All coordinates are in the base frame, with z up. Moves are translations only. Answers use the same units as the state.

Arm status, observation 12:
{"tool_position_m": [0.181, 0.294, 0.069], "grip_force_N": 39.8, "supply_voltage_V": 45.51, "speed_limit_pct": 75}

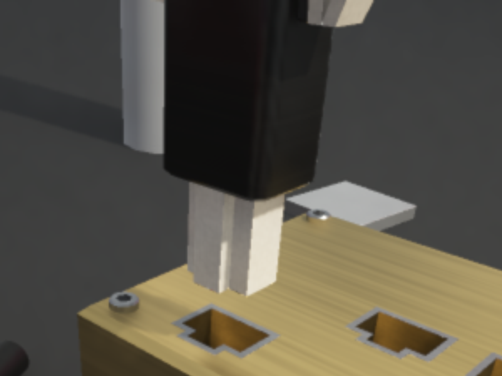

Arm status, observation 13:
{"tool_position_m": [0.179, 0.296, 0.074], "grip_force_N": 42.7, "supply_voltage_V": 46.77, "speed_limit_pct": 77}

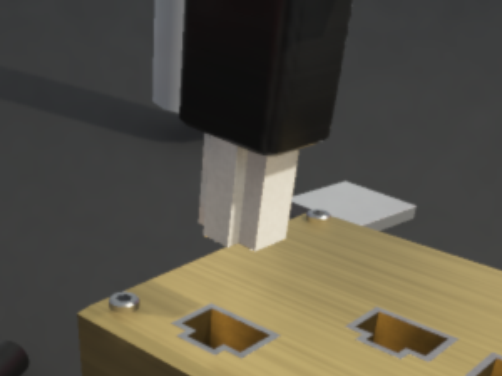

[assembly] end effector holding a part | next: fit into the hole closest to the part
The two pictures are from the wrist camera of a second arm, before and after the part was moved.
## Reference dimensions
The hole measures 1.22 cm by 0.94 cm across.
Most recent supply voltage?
46.77 V
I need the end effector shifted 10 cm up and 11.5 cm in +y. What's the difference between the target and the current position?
[0.000, 0.115, 0.100]
